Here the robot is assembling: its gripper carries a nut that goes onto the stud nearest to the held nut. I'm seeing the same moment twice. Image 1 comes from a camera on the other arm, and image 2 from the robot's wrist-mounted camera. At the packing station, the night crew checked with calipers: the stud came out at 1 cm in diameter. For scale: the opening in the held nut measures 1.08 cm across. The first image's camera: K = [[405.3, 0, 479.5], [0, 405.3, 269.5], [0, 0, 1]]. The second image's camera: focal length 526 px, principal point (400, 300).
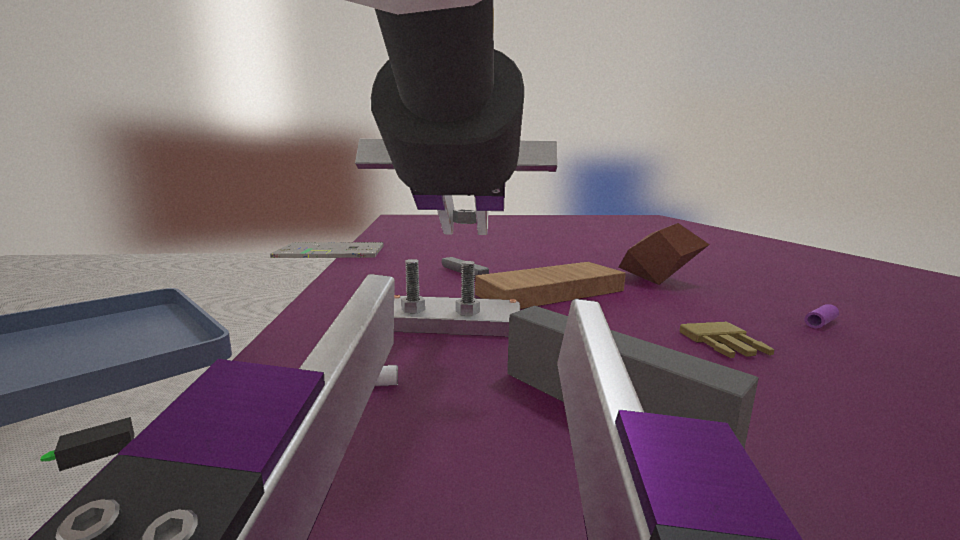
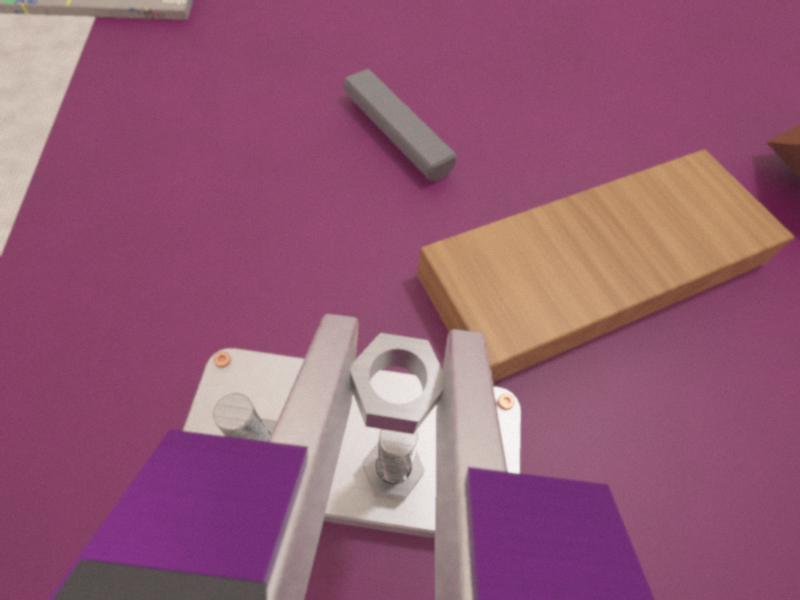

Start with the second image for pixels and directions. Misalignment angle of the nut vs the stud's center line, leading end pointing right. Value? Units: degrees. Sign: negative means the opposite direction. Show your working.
Leading end at (395, 391)
10 mm back along its center line: (399, 372)
If it were straight, that would be at (397, 371)
The difference has a component of 1.6 px right
At about 5.51 px/mm, that's 1.6 / 5.51 = 0.3 mm
Its top leans asin(0.3 / 10) = 2° that way, so its leading end points left
=> -2
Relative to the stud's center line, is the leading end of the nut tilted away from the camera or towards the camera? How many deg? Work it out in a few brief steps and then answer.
Leading end at (395, 391)
10 mm back along its center line: (399, 372)
If it were straight, that would be at (397, 371)
The difference has a component of 0.0 px away from the camera
At about 5.11 px/mm, that's 0.0 / 5.11 = 0.0 mm
Its top leans asin(0.0 / 10) = 0° that way
=> 0°
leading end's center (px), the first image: (465, 222)
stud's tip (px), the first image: (468, 262)
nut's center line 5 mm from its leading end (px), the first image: (465, 215)
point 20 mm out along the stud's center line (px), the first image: (468, 235)
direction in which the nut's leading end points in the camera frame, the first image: [-0.04, 0.97, 0.24]
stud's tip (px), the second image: (398, 436)
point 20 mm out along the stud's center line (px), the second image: (403, 409)
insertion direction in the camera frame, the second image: [-0.05, 0.51, 0.86]
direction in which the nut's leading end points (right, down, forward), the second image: [-0.08, 0.51, 0.86]
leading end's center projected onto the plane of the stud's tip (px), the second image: (390, 434)
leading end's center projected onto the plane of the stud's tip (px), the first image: (465, 262)
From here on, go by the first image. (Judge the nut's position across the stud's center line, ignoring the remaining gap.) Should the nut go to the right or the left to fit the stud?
It should go to the right.
